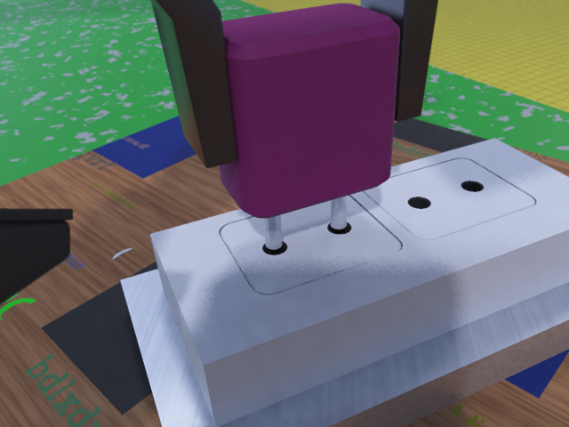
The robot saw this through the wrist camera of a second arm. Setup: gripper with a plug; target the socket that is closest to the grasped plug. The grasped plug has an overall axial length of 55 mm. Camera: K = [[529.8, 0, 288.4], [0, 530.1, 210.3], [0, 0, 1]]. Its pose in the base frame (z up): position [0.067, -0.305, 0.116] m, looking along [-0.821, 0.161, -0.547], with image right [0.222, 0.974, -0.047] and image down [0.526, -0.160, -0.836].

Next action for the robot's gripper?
It's lined up and straight, so push it straight in.
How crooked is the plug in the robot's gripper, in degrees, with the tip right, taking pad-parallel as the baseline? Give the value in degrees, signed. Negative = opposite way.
0
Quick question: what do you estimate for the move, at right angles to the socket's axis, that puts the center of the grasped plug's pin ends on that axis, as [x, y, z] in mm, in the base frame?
[0.4, 0.1, 0.0]
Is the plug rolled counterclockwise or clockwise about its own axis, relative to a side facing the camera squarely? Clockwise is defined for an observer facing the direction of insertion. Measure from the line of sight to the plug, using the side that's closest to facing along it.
Counterclockwise
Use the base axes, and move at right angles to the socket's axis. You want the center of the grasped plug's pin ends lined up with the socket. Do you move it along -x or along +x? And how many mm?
0.4 mm +x
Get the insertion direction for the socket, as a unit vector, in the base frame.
[0.00, 0.00, -1.00]
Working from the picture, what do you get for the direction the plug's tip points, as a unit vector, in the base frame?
[0.00, 0.00, -1.00]
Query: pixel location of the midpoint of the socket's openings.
(307, 237)
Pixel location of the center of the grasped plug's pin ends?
(307, 235)
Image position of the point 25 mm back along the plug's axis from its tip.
(304, 151)
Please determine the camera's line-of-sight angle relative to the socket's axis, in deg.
54
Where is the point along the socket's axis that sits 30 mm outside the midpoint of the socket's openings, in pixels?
(304, 133)
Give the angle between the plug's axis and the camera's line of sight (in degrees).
54
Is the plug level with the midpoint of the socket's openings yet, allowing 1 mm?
Yes
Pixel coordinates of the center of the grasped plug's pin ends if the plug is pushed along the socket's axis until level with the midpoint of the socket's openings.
(307, 236)
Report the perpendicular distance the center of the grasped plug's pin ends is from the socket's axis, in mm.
0.4
